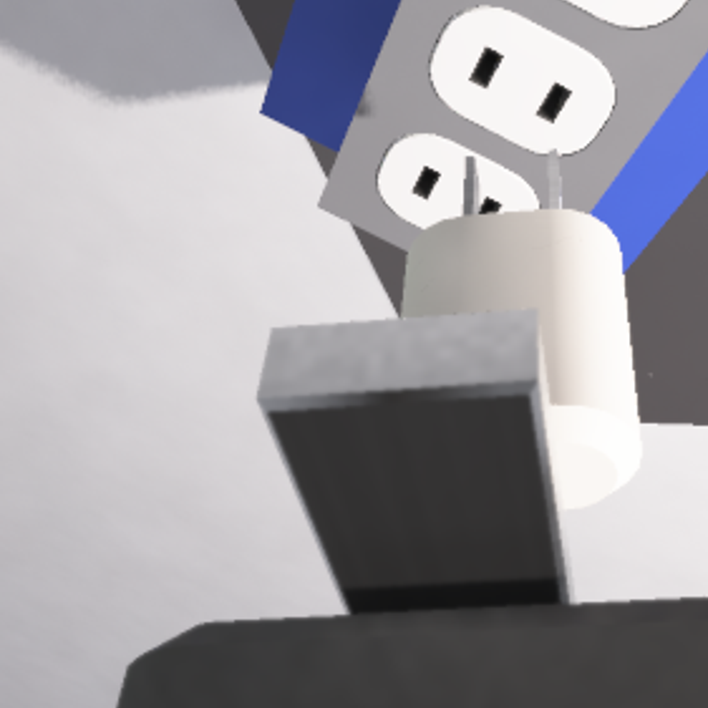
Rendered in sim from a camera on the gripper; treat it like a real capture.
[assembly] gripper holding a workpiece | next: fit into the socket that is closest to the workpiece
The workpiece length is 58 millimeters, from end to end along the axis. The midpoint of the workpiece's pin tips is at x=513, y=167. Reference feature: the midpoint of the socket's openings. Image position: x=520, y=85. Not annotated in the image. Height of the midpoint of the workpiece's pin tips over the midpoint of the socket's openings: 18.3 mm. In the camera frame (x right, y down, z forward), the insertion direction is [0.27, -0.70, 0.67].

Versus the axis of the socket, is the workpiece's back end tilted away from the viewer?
no
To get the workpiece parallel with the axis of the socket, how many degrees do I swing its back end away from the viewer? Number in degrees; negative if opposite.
7.4
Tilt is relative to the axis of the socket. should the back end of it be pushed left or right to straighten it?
left
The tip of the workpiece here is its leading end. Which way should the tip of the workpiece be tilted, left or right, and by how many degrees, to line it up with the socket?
Right, 13.4 degrees
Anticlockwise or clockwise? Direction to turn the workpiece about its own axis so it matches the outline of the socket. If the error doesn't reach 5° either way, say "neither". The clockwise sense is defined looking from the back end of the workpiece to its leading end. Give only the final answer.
clockwise
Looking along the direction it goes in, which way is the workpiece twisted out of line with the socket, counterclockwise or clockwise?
It's twisted 29.5° counterclockwise out of line.
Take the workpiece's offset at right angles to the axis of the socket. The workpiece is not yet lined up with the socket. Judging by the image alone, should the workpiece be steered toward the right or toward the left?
Toward the left
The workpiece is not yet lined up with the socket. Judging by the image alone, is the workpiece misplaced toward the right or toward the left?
Toward the right
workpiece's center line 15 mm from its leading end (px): x=513, y=231
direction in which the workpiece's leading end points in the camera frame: [0.01, -0.68, 0.73]
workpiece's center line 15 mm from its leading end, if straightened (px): x=486, y=233
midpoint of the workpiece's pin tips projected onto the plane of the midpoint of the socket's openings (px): x=541, y=96
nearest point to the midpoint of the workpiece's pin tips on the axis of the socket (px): x=490, y=155
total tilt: 15.3°
